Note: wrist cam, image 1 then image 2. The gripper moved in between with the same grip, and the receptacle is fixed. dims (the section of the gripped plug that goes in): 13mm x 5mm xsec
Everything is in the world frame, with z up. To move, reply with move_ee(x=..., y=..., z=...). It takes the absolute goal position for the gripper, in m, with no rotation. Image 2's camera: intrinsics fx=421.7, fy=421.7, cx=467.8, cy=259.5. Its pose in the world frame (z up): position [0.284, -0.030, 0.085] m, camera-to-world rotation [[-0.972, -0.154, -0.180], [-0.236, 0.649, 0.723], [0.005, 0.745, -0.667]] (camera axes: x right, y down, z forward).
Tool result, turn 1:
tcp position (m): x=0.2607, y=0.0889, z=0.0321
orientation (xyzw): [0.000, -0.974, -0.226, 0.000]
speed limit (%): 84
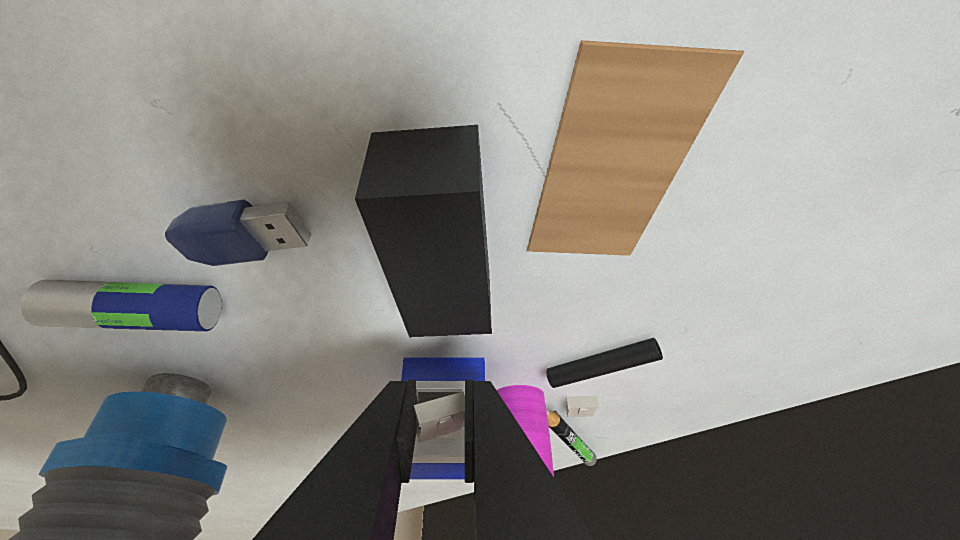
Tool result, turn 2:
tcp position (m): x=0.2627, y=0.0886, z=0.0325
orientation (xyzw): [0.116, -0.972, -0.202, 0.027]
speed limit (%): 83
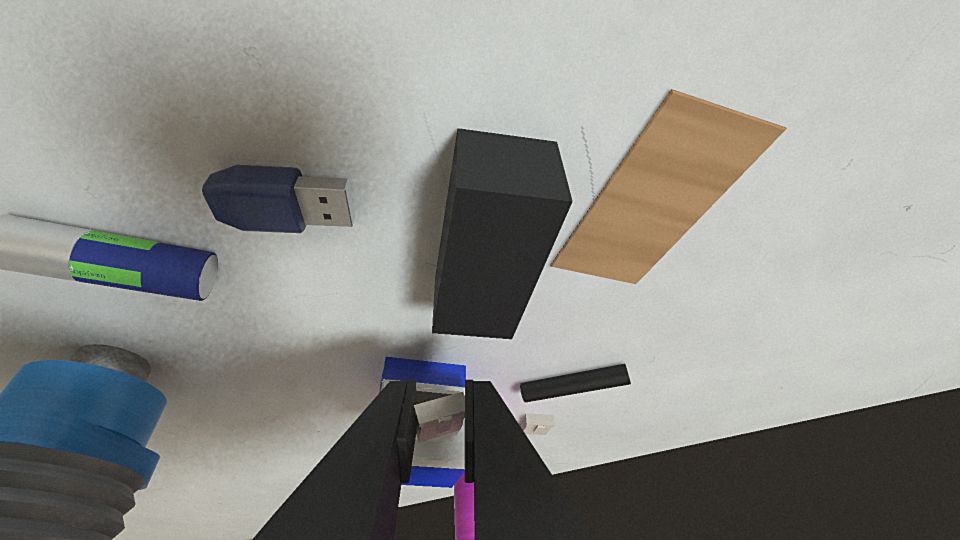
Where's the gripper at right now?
x=0.2627, y=0.0886, z=0.0325
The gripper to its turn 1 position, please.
move_ee(x=0.2607, y=0.0889, z=0.0321)
